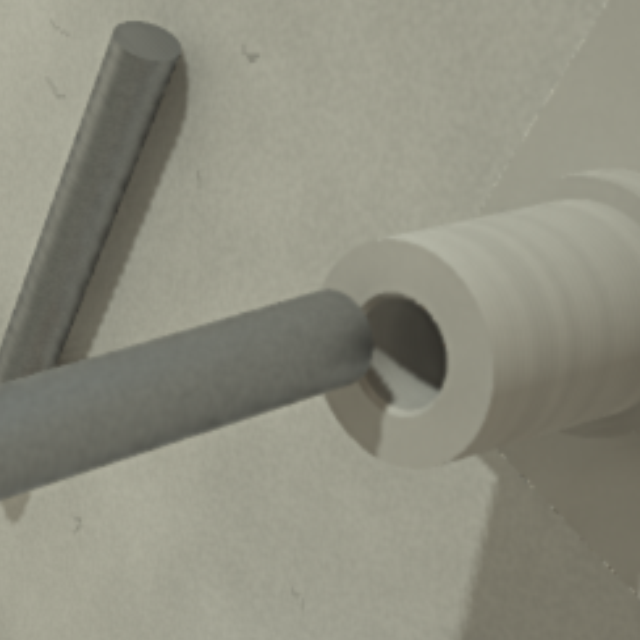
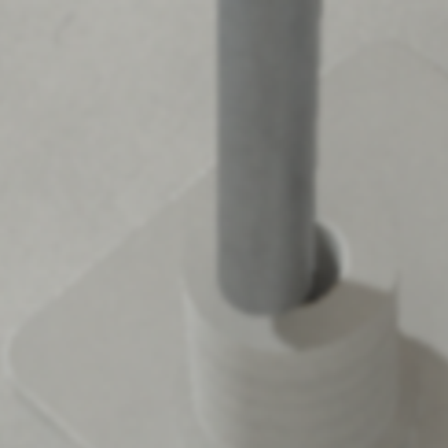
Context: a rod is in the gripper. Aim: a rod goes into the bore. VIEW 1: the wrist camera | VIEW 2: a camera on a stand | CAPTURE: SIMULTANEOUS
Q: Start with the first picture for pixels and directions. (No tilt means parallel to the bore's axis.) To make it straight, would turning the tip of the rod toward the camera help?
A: Yes

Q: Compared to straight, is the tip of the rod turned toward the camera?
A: No

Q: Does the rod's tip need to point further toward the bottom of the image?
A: Yes

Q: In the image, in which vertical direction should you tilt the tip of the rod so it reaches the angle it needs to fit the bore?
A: Down

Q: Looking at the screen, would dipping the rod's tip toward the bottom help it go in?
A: Yes

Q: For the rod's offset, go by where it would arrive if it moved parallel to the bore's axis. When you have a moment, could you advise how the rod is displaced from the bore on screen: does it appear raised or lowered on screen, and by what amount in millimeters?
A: Raised, 2.7 mm

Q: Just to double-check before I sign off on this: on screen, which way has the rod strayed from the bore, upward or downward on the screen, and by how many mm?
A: Upward, 2.7 mm

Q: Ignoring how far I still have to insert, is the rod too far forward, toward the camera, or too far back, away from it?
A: It's too far back.

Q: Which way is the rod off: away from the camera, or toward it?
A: away

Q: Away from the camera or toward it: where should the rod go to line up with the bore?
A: Toward it
